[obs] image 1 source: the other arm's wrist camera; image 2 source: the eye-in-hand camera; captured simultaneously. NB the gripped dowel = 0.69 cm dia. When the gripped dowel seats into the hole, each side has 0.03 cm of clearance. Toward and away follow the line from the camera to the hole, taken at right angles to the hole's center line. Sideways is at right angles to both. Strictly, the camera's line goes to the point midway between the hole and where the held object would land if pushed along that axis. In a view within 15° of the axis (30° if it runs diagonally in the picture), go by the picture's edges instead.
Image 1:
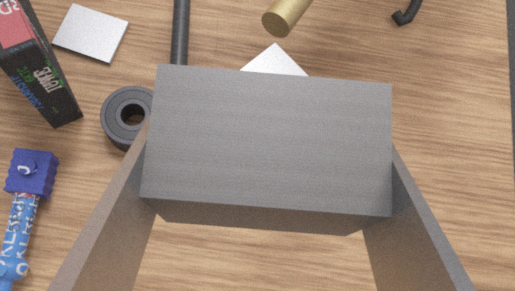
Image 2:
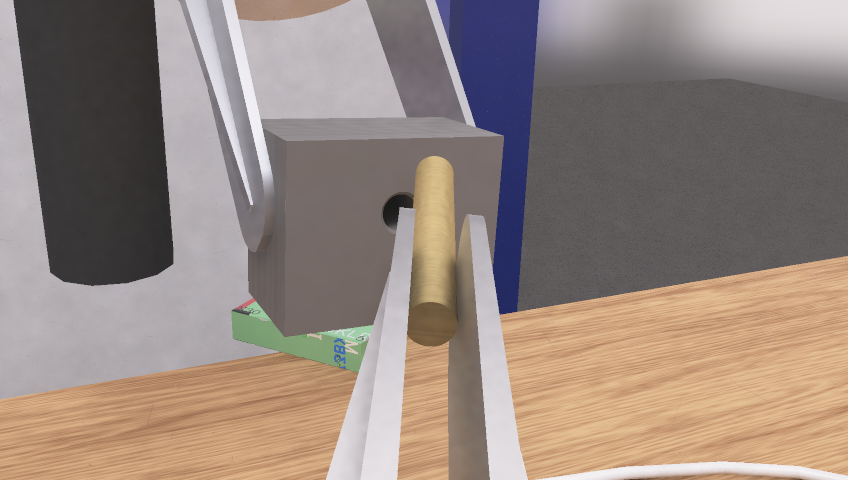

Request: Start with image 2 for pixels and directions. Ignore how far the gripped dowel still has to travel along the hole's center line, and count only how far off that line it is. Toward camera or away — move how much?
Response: 5 mm away from the camera.
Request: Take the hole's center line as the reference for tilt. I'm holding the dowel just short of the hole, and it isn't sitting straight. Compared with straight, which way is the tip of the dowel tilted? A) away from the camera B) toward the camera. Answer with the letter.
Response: A
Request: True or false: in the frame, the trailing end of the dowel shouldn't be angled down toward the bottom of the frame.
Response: True
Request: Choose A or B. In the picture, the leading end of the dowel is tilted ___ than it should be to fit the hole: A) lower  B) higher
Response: B
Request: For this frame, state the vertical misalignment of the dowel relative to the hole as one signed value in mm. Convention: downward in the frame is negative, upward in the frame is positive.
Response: +10 mm
